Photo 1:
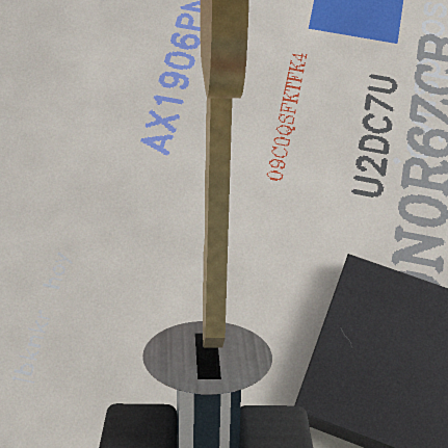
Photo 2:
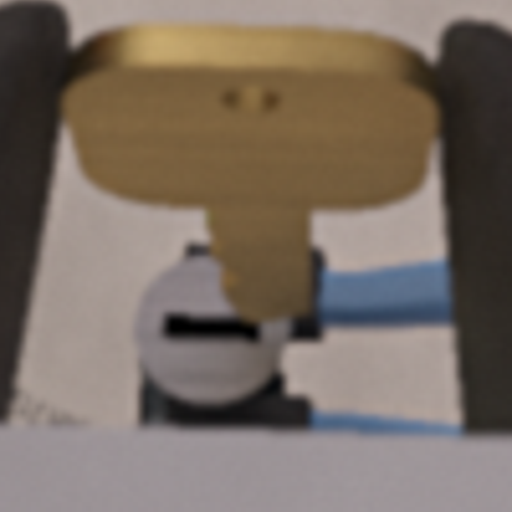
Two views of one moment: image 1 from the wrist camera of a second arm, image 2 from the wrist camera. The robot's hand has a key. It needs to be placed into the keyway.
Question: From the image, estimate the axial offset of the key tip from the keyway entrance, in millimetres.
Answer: 4.9 mm
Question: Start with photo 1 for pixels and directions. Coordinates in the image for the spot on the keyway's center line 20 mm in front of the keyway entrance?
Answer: [210, 195]
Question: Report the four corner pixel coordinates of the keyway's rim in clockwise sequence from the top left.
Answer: [194, 333], [216, 333], [221, 379], [197, 379]
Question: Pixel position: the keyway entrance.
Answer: [207, 355]
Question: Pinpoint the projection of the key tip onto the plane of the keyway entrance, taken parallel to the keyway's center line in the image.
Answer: [211, 379]
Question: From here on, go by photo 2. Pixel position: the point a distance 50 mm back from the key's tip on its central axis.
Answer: [251, 78]
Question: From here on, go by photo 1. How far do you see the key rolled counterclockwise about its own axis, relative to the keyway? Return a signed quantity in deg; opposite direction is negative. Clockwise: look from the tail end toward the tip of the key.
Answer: 0
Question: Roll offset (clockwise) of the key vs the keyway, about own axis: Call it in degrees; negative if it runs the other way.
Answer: 0
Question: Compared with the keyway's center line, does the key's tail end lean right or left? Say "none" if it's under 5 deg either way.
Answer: none
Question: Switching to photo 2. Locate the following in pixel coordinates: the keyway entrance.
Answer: [211, 327]
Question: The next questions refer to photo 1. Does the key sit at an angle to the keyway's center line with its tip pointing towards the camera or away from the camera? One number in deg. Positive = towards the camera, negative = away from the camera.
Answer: 2
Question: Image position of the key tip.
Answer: [212, 341]
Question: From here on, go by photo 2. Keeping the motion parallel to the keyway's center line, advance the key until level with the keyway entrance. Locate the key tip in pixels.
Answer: [260, 326]
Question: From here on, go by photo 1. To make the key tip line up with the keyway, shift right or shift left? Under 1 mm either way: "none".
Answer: none
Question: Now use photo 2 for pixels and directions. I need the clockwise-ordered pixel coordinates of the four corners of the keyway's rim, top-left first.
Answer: [163, 312], [261, 316], [259, 342], [161, 339]
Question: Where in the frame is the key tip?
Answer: [261, 311]
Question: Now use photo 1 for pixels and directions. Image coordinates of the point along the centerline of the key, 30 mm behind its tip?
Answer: [219, 71]
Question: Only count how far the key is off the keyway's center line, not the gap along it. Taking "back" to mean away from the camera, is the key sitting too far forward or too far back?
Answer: too far forward
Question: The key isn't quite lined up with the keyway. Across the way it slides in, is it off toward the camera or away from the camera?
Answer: toward
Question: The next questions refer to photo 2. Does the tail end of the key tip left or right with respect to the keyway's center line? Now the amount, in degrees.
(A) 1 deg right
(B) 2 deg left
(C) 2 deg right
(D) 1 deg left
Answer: B
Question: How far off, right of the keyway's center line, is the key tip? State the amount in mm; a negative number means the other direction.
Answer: 4.7
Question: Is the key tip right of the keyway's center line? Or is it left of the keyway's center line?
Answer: Right
